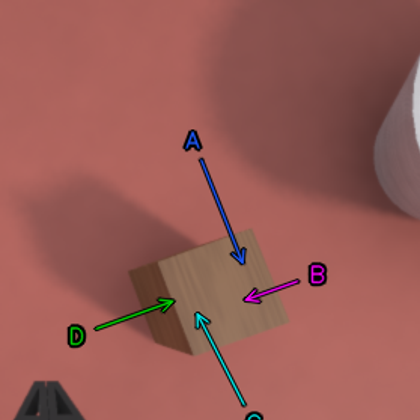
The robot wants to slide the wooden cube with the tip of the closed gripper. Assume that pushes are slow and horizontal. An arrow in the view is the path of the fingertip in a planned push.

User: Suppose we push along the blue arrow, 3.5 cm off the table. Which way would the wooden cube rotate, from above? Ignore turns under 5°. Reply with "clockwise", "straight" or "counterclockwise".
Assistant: clockwise

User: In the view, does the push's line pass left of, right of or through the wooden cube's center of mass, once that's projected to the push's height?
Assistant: Right of it

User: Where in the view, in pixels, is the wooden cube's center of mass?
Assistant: [197, 293]

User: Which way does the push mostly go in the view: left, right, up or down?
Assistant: down
